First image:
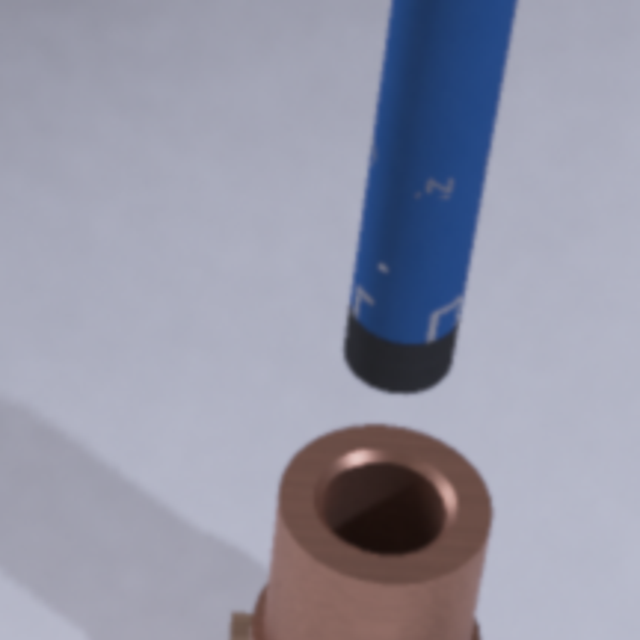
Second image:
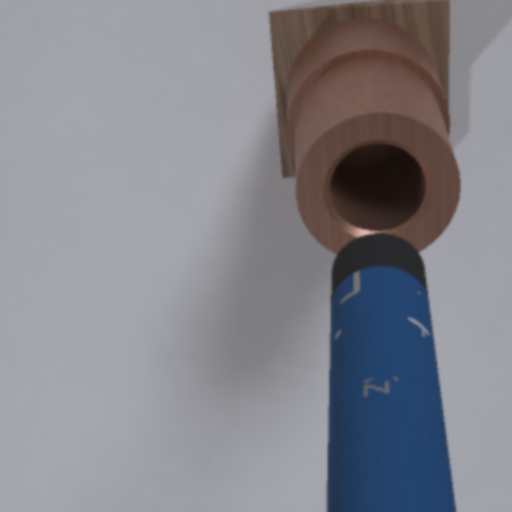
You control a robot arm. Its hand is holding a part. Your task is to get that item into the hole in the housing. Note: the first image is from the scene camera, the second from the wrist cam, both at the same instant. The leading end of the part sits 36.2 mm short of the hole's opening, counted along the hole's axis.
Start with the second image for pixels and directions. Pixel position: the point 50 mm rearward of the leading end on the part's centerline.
(387, 455)
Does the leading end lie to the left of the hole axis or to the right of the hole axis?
left
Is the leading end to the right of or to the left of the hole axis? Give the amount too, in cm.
left, 0.23 cm
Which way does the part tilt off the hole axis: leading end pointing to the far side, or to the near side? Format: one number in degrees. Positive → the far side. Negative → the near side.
0
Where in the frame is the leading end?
(378, 271)
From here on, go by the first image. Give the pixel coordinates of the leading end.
(397, 357)
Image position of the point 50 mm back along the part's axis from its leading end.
(434, 123)
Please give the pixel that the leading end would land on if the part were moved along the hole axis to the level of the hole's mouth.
(374, 513)
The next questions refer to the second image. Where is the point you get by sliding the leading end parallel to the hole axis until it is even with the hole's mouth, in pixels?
(365, 184)
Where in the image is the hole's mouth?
(378, 191)
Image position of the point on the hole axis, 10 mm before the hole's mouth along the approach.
(381, 212)
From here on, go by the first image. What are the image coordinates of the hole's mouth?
(385, 502)
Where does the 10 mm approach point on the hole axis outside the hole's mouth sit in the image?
(391, 461)
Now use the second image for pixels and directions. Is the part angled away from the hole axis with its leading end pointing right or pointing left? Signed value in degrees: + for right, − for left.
2
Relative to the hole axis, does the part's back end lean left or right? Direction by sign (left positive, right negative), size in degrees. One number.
2
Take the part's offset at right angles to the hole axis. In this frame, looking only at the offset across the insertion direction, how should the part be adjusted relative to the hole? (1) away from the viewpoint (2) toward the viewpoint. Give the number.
1
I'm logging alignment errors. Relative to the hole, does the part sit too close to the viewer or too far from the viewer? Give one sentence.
It sits too close to the viewer.
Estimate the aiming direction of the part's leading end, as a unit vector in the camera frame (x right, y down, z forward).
[0.02, -0.53, 0.85]
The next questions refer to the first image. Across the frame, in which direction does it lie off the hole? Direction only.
left
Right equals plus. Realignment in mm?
1.3 mm
